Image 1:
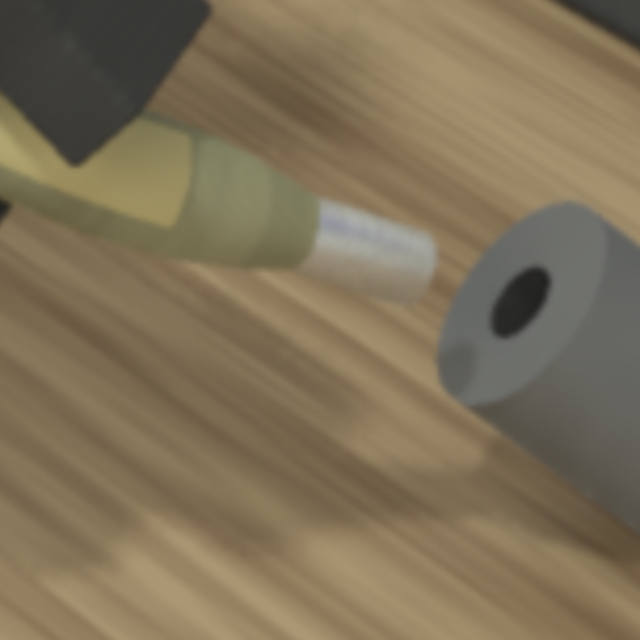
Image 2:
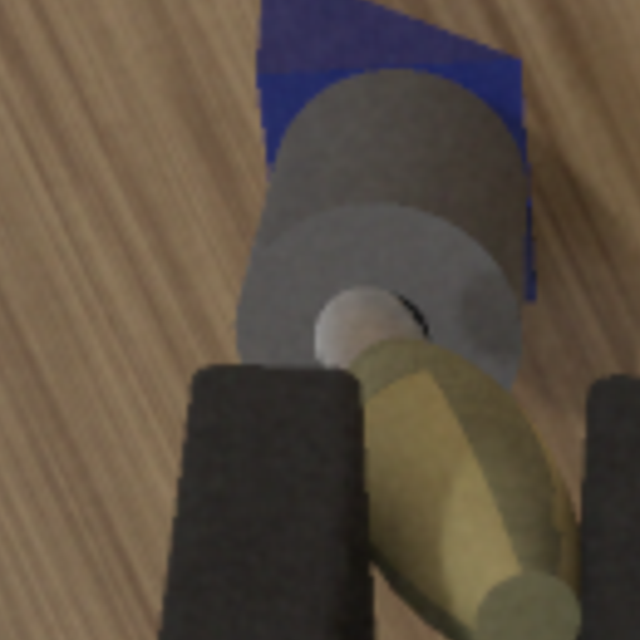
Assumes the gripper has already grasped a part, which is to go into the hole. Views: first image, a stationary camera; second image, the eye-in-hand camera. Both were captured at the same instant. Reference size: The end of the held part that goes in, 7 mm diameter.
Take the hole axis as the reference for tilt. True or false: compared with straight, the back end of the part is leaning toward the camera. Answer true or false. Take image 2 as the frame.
true
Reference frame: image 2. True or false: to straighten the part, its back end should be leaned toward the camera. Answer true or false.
false
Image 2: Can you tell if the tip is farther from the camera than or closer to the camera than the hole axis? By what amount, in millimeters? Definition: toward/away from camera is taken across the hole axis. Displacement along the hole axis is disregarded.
7 mm closer
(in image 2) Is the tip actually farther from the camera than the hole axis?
No
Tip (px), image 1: (415, 269)
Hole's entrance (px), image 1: (520, 302)
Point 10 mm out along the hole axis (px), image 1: (442, 244)
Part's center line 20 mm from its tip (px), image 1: (224, 207)
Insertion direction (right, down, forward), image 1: [0.74, 0.58, 0.33]
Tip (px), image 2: (363, 335)
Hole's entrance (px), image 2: (378, 337)
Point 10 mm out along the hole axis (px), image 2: (369, 399)
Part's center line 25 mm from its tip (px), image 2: (432, 455)
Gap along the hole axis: 14 mm
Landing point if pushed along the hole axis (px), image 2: (377, 250)
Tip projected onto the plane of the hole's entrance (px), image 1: (528, 352)
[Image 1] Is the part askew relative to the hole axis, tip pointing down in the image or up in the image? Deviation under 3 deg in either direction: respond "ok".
Up
